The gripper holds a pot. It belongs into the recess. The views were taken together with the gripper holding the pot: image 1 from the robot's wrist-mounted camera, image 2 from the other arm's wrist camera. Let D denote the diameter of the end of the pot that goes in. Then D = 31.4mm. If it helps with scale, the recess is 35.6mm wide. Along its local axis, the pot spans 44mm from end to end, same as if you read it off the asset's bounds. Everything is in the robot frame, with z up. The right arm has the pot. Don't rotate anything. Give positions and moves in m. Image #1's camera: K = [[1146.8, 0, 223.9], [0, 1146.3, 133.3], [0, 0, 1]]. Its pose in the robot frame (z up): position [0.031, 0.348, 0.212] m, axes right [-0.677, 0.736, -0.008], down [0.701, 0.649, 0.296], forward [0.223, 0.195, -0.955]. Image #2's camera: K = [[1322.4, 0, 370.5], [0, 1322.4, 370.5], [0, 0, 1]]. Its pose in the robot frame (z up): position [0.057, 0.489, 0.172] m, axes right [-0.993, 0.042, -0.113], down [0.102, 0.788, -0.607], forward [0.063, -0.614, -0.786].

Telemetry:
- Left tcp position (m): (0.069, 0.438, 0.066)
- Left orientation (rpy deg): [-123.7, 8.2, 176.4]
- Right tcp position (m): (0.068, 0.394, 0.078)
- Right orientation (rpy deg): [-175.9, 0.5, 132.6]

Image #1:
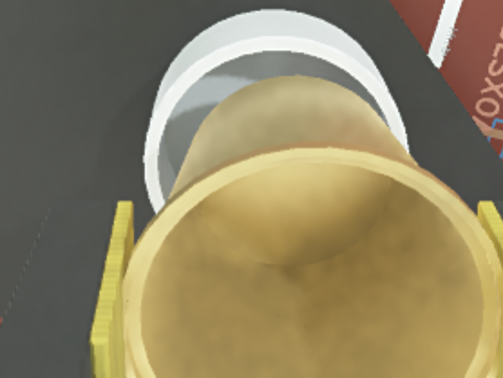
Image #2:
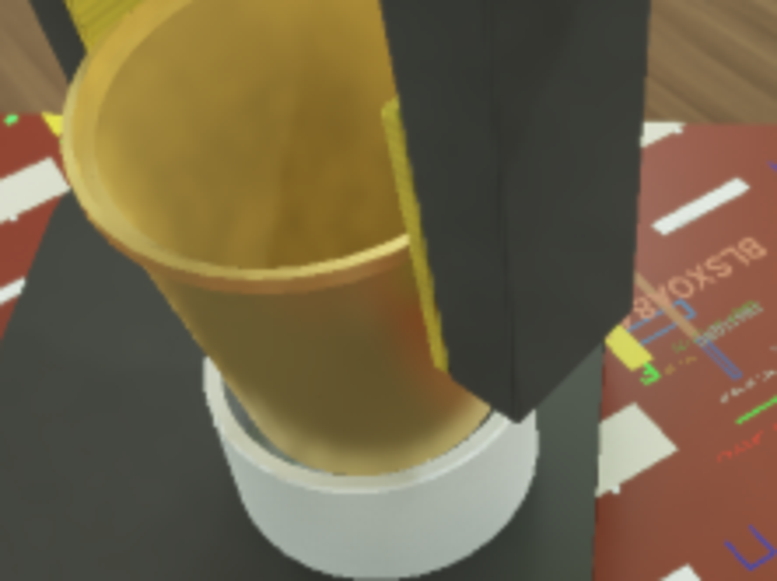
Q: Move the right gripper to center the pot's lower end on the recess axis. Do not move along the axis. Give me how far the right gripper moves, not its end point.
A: (0.001, -0.002, 0.000)
